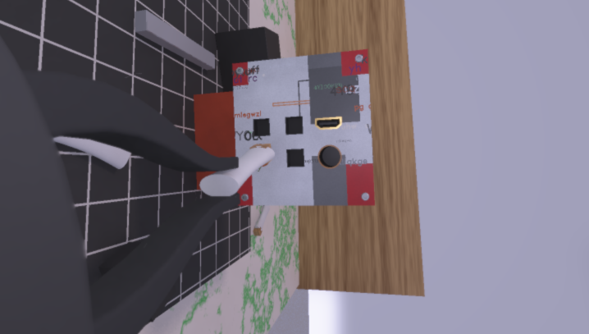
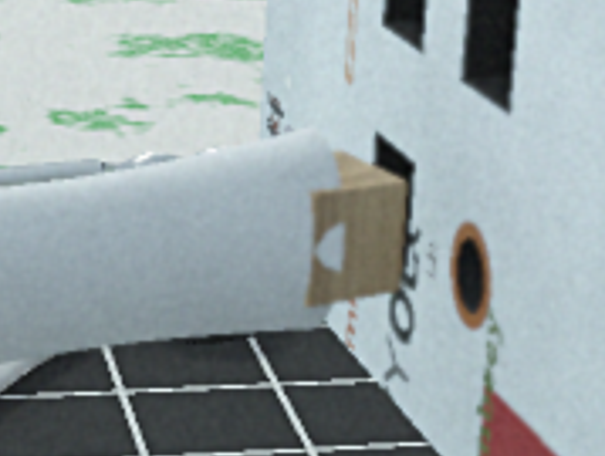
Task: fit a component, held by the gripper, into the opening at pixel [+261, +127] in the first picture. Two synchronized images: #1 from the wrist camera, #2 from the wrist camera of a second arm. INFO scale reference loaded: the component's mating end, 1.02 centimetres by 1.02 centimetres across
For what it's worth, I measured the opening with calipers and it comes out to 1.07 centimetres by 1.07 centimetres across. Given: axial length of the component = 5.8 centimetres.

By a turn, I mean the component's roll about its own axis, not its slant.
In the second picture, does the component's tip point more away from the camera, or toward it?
away
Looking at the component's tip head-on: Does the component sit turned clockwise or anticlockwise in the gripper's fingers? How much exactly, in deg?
0°
